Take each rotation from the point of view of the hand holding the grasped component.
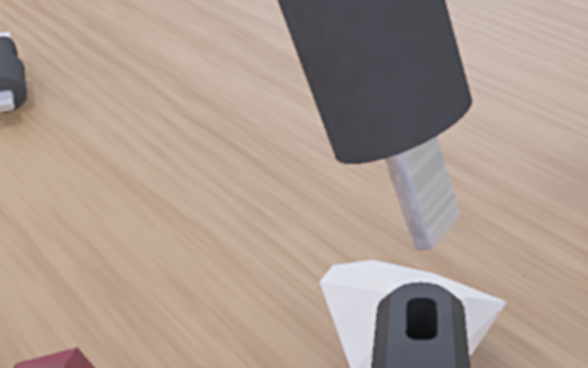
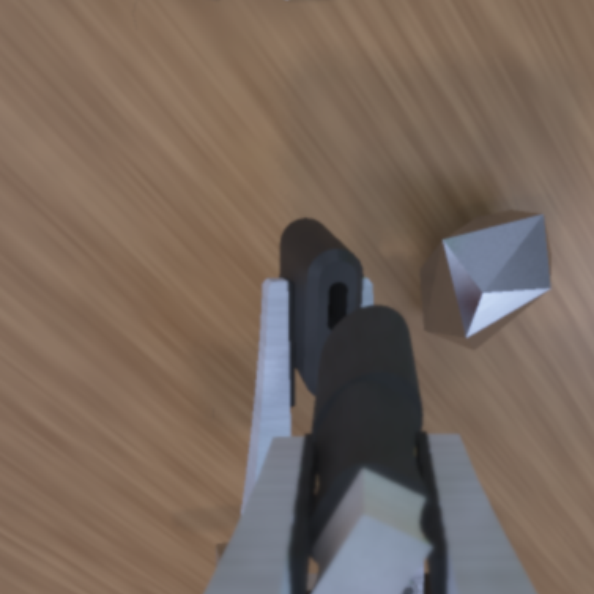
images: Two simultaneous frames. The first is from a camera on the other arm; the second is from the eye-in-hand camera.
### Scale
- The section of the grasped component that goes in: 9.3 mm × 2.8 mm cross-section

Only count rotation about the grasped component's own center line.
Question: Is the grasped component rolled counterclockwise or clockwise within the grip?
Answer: clockwise

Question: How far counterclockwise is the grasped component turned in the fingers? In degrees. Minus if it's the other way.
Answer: -30
